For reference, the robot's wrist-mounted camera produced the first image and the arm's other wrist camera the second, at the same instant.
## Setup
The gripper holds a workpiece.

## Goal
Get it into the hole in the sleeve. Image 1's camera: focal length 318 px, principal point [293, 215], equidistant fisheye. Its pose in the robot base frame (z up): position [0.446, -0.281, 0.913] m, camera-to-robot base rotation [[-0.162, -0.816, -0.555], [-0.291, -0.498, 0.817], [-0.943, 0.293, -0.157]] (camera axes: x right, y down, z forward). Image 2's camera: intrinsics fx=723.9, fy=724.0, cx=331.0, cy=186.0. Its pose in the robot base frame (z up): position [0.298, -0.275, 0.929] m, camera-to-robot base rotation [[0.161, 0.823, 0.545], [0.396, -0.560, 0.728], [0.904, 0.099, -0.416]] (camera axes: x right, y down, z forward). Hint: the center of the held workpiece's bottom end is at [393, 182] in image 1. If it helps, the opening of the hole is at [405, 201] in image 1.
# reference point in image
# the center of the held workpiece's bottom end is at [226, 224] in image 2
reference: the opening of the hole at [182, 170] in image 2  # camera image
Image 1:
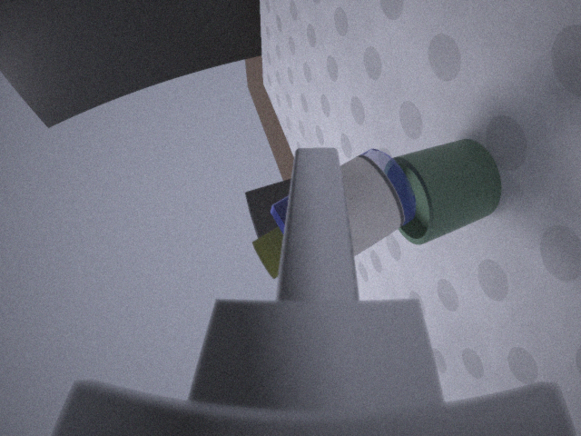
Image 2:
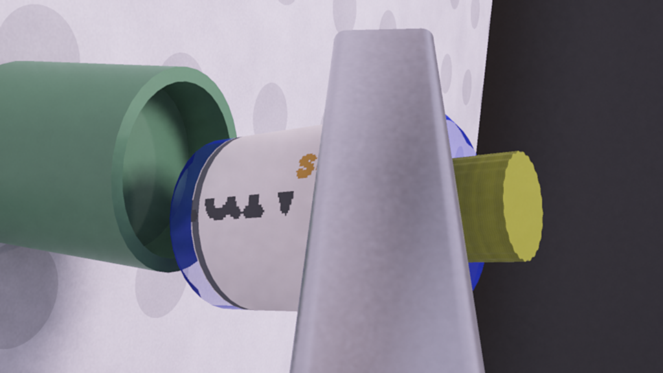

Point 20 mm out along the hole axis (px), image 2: [271, 180]
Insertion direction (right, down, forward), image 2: [-0.90, -0.10, 0.42]
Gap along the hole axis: 7.0 mm
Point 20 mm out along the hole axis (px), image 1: [366, 214]
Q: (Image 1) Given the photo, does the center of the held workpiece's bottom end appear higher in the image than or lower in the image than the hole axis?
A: Higher
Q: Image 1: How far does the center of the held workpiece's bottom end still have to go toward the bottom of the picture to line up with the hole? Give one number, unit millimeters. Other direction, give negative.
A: 9.3
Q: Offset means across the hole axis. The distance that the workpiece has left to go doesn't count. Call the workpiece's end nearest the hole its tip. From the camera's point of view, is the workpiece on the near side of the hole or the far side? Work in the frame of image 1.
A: The near side.
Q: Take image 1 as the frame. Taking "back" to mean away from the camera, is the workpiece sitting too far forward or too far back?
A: too far forward
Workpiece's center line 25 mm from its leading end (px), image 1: [343, 213]
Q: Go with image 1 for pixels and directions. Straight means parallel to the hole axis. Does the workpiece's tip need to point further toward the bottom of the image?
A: Yes
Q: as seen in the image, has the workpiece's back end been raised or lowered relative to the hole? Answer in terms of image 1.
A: it's been lowered.
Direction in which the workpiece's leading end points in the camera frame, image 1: [0.86, -0.50, 0.06]
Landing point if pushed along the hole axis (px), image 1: [407, 178]
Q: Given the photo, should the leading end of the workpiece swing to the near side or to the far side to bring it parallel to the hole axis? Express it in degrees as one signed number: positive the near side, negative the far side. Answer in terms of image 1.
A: -6
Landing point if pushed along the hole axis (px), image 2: [197, 219]
